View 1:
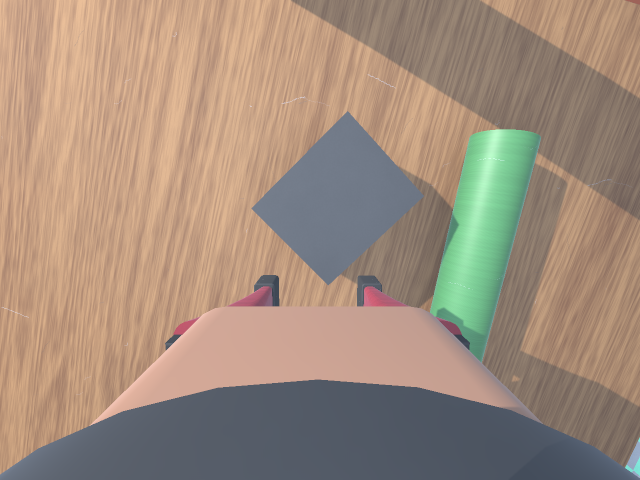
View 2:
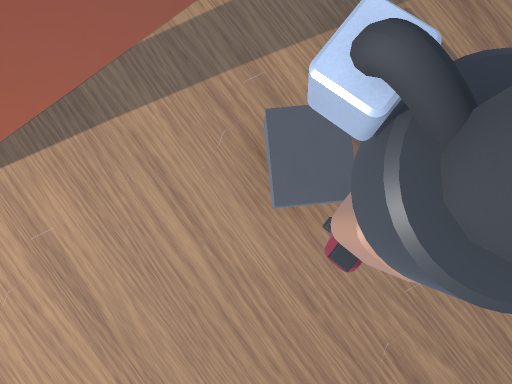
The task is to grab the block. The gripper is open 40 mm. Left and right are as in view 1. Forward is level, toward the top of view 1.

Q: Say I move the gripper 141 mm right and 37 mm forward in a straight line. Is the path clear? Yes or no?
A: Yes
